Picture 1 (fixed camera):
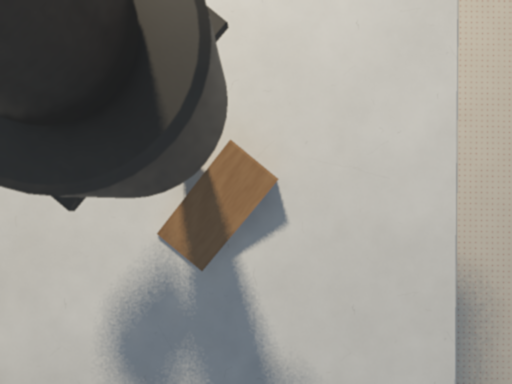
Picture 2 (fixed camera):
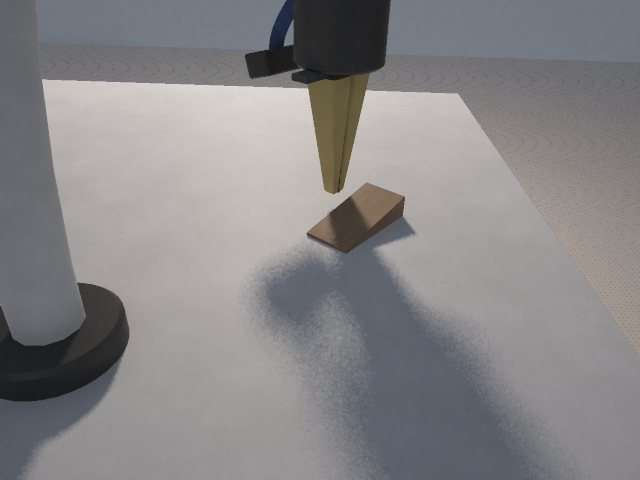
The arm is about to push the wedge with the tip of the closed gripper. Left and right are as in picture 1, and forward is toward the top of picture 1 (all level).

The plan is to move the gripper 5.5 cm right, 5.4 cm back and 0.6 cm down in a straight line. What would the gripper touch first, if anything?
The wedge
